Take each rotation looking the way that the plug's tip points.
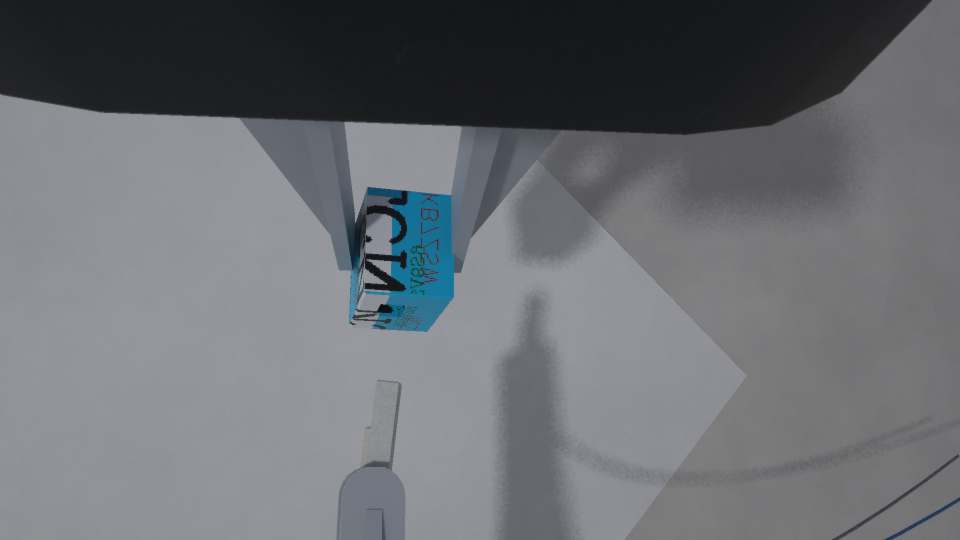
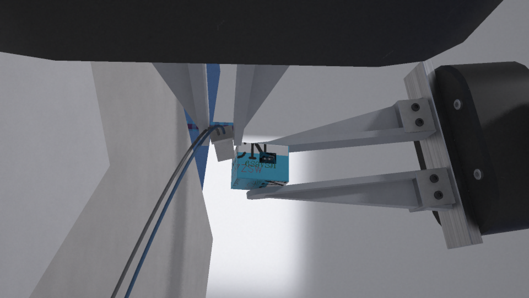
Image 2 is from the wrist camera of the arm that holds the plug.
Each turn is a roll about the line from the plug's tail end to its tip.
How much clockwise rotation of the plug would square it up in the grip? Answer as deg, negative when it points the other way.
12.1

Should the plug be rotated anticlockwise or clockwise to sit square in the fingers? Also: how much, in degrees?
12.1° clockwise
